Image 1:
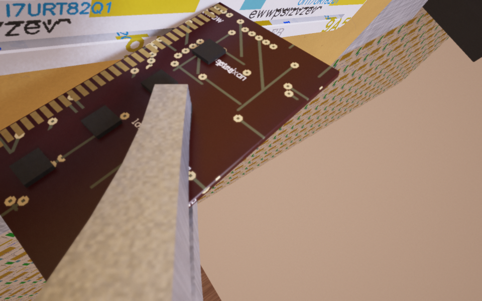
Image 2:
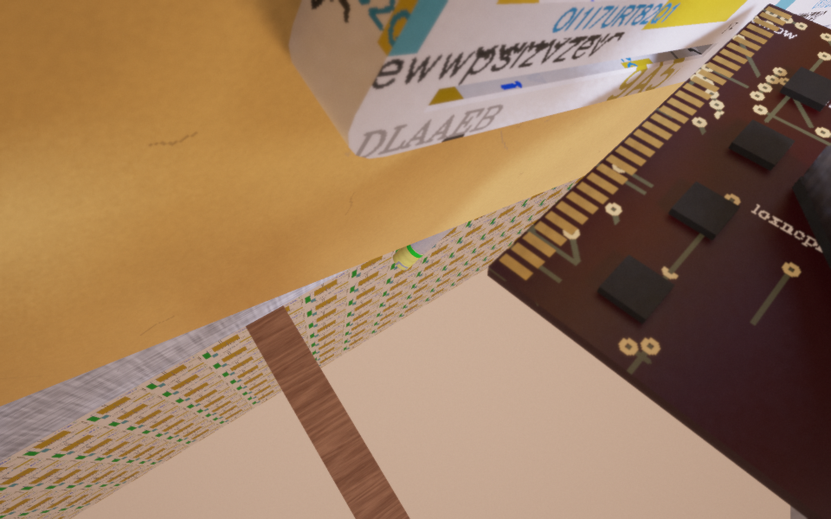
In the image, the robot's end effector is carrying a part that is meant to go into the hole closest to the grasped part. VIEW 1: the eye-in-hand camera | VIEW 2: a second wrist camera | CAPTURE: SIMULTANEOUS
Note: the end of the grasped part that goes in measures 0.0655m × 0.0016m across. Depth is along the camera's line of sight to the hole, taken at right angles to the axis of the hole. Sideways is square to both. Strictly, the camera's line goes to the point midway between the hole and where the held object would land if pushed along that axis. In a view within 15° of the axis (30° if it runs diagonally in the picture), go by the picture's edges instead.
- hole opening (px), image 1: (92, 39)
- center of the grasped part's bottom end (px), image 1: (113, 67)
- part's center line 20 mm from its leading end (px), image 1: (171, 115)
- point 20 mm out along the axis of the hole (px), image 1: (134, 109)
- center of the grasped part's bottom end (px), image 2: (650, 115)
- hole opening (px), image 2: (610, 68)
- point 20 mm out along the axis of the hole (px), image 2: (711, 189)
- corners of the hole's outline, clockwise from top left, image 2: (443, 90), (714, 45), (702, 56), (431, 108)
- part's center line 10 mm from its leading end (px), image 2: (723, 155)
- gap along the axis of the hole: 8 mm
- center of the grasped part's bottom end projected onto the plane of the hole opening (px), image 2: (612, 69)
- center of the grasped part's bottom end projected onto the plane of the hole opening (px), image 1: (96, 40)
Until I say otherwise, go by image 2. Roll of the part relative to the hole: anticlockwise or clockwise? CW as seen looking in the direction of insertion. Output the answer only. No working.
anticlockwise
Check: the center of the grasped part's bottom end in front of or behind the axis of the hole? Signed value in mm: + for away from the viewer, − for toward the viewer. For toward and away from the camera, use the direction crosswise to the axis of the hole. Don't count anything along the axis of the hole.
1
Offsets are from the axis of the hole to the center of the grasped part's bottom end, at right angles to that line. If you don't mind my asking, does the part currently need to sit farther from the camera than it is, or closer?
closer
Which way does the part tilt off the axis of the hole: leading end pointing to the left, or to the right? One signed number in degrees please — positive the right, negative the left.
-19.4
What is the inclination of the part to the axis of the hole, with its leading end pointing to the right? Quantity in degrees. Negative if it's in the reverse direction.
-19.4
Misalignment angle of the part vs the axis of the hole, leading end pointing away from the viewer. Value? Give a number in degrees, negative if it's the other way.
2.7
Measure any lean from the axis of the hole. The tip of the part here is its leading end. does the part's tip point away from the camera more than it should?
yes
